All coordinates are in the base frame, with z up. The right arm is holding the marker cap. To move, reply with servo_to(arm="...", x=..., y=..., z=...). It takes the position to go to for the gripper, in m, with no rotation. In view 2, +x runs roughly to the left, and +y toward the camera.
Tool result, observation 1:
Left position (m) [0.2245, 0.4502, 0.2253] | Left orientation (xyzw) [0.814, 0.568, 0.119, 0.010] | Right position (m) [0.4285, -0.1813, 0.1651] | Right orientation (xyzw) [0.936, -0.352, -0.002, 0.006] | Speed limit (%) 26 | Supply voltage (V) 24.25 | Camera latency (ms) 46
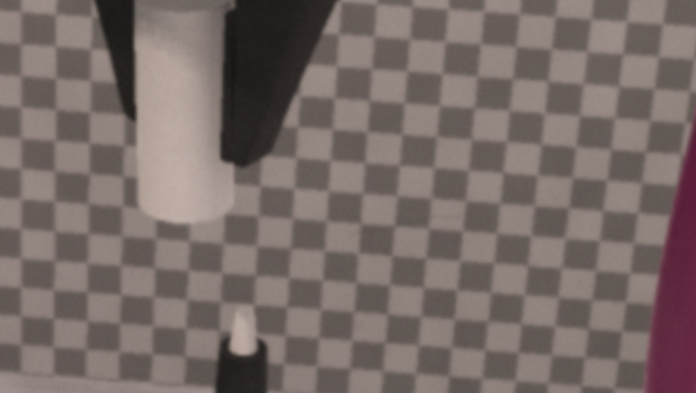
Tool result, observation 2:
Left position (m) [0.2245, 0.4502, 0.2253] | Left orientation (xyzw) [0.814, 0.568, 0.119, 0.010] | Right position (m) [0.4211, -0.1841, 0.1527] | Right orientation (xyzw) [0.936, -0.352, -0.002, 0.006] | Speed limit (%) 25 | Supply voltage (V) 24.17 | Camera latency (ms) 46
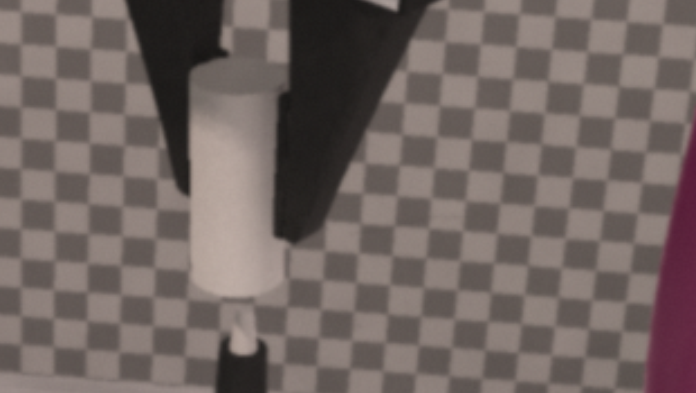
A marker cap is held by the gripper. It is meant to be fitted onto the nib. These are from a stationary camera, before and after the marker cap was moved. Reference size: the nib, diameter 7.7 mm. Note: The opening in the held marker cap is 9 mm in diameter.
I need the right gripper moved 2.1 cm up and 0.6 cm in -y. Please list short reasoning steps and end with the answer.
Now at [0.4211, -0.1841, 0.1527]
Move by [0.0000, -0.0060, 0.0210]
x: 0.4211 + 0.0000 = 0.4211
y: -0.1841 - 0.0060 = -0.1901
z: 0.1527 + 0.0210 = 0.1737
Answer: servo_to(arm="right", x=0.4211, y=-0.1901, z=0.1737)
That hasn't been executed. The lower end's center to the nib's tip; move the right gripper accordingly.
servo_to(arm="right", x=0.4198, y=-0.1884, z=0.1450)
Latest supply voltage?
24.17 V
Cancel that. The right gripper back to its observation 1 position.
servo_to(arm="right", x=0.4285, y=-0.1813, z=0.1651)
